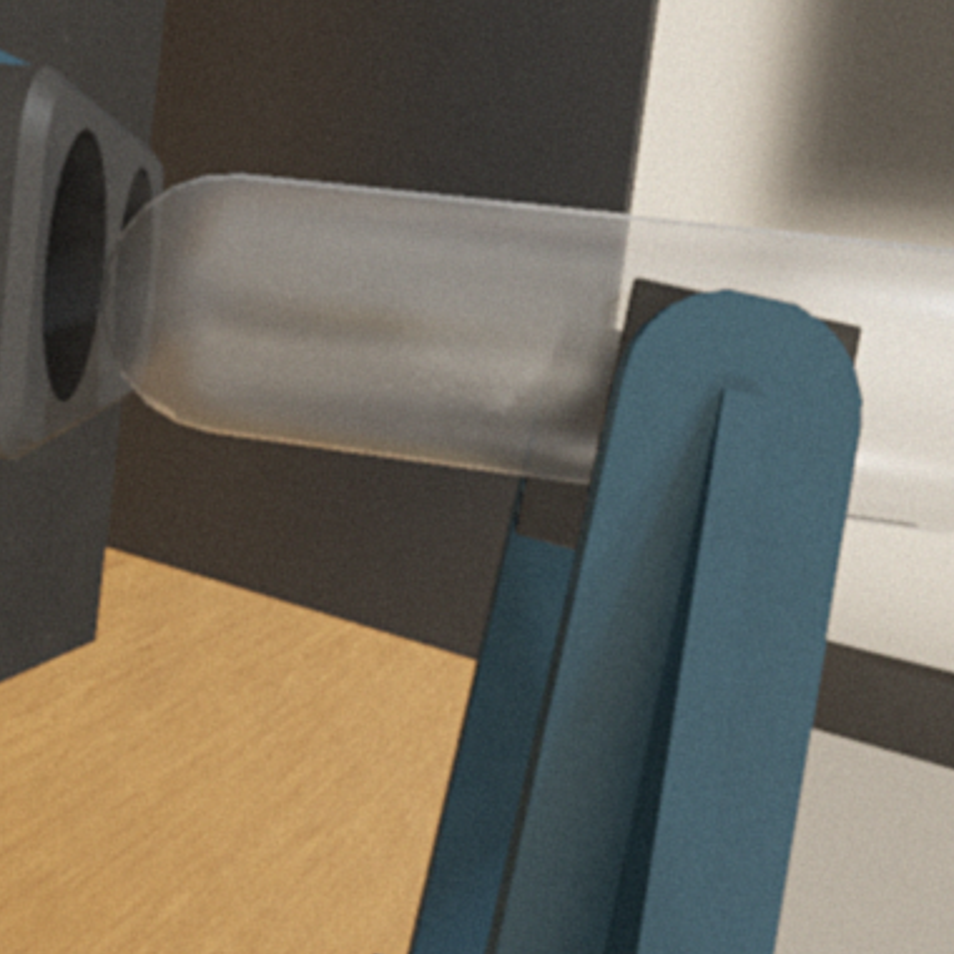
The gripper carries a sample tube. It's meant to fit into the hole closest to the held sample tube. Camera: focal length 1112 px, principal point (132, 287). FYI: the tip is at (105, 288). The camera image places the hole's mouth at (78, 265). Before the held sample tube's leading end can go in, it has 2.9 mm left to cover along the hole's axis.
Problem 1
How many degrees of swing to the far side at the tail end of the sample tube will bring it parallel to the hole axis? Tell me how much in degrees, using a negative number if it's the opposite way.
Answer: -1
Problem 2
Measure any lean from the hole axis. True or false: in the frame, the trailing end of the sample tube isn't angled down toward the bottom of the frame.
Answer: False
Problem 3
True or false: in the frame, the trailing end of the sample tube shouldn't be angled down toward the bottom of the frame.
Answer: True
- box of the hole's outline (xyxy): [42, 128, 106, 401]
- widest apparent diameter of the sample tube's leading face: 50 px
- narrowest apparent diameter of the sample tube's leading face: 9 px
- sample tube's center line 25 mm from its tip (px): (354, 318)
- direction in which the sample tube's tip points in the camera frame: [-0.98, -0.12, 0.15]
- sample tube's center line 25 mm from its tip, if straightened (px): (355, 311)
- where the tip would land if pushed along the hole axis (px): (77, 285)
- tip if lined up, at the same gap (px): (106, 268)
